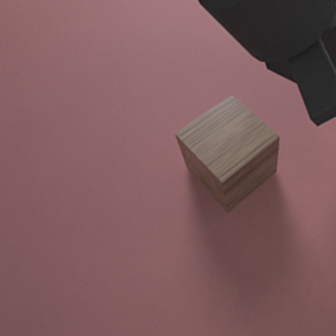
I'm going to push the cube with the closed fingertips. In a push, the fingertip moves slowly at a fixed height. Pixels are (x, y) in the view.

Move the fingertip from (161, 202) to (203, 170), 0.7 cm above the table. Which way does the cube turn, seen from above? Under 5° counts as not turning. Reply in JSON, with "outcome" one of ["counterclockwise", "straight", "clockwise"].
{"outcome": "clockwise"}
